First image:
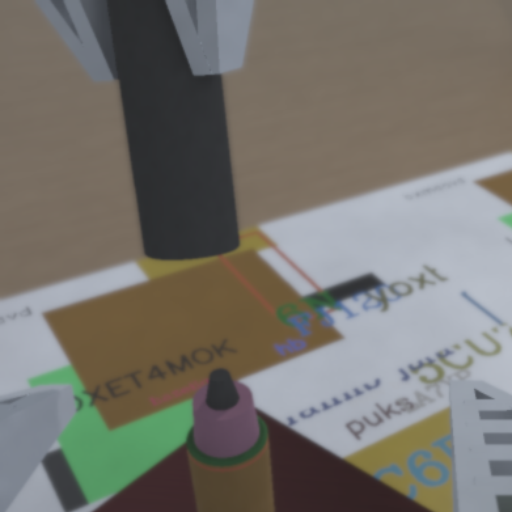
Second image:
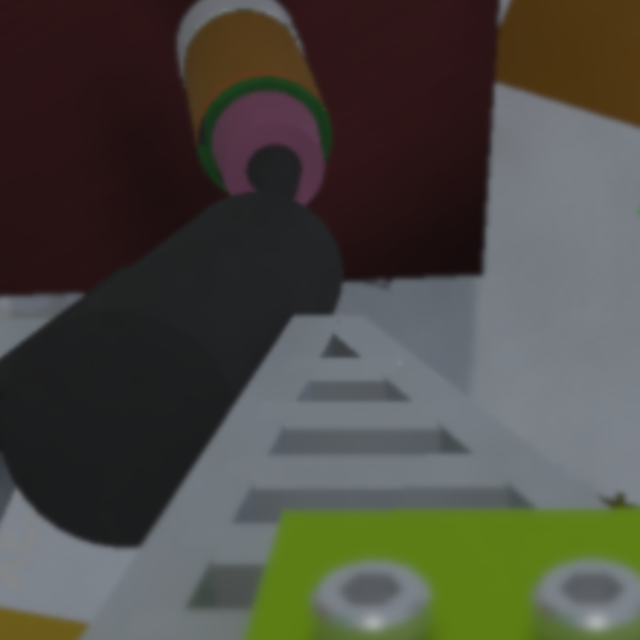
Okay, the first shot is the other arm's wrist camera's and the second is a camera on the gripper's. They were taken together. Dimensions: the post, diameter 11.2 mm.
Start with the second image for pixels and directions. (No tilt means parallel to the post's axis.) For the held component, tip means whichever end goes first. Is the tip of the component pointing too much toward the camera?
No

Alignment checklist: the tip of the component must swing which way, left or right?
left

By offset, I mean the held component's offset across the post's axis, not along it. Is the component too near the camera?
Yes

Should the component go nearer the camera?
No
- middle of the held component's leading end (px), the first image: [193, 250]
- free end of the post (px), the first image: [219, 374]
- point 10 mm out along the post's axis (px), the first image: [213, 326]
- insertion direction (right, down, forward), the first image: [-0.05, 0.80, 0.59]
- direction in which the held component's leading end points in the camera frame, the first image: [0.05, 0.96, 0.28]
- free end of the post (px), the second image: [280, 190]
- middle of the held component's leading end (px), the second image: [260, 273]
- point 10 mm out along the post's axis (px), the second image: [292, 230]
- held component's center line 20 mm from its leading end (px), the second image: [211, 327]
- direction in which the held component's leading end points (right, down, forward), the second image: [0.04, -0.14, 0.99]
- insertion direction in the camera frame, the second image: [-0.23, -0.36, 0.90]
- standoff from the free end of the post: 21.8 mm
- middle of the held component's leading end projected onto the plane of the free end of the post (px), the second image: [237, 179]
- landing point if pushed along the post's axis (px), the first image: [207, 360]

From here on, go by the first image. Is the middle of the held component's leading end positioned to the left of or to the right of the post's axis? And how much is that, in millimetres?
left, 1.6 mm

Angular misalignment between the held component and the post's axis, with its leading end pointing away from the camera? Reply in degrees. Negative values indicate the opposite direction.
-20.6

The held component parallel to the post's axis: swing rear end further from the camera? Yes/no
no
